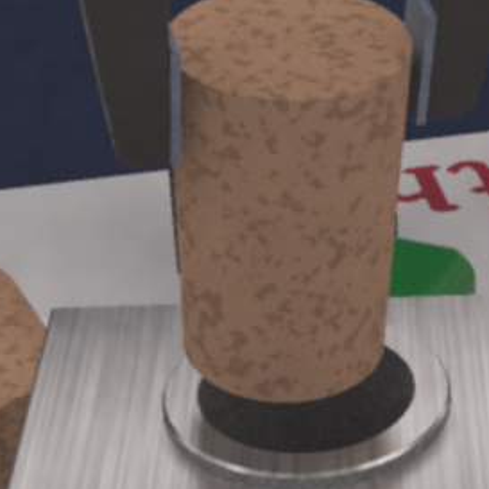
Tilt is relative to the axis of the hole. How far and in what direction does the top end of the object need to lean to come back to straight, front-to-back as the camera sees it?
4° away from the camera

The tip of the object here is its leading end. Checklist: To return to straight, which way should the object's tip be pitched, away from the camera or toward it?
The tip should be pitched 4° toward the camera.

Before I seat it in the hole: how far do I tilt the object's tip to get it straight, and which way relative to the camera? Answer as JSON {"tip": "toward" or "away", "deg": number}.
{"tip": "toward", "deg": 4}

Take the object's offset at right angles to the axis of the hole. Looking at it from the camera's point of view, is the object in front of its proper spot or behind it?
behind

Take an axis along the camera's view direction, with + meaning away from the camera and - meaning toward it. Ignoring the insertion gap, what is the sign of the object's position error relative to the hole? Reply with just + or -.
+

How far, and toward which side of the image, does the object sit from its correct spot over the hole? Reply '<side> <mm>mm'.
left 2.3mm

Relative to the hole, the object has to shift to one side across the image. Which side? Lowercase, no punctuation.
right

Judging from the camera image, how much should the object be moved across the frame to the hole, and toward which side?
2.3 mm toward the right

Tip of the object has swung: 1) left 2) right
1
